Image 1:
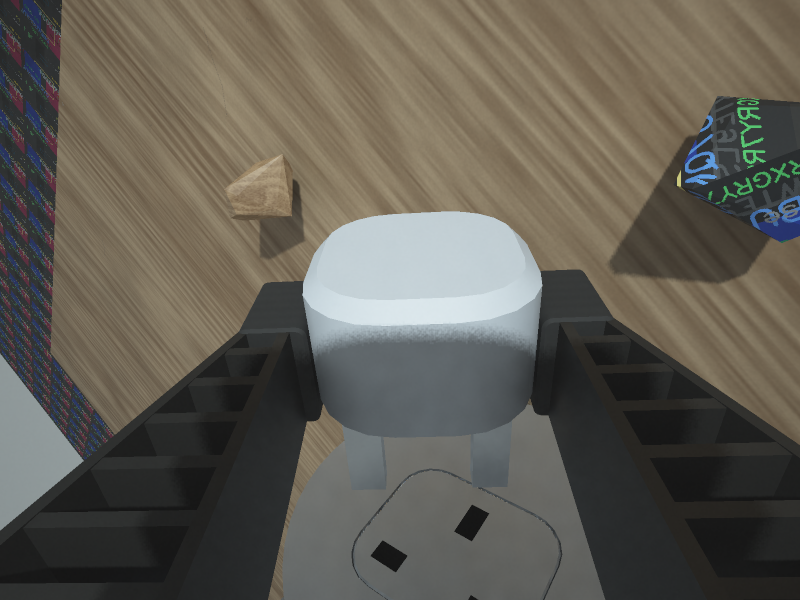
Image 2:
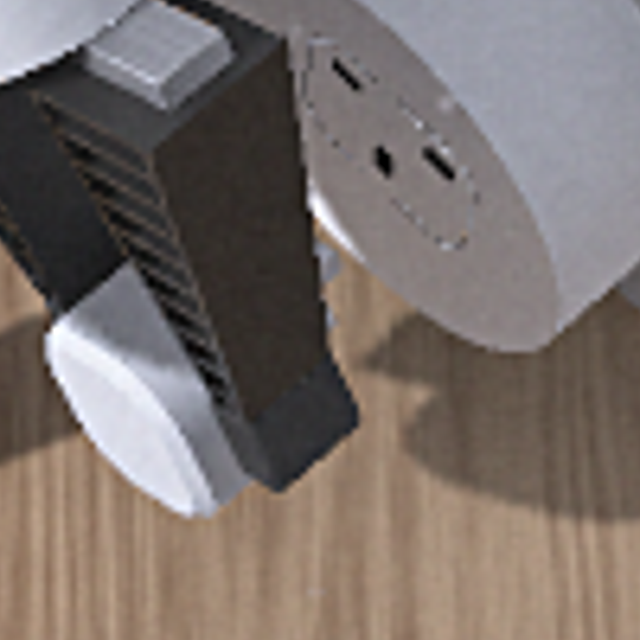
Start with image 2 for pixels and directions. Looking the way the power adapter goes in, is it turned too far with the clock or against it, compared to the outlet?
Against it
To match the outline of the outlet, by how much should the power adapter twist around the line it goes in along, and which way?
Clockwise, 34°.
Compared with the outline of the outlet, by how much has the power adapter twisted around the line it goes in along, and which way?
Anticlockwise, 34°.
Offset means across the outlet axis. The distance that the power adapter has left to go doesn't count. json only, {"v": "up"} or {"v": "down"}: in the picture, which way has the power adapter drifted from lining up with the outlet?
{"v": "down"}
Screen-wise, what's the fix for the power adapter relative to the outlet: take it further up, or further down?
Take it further up on the screen.
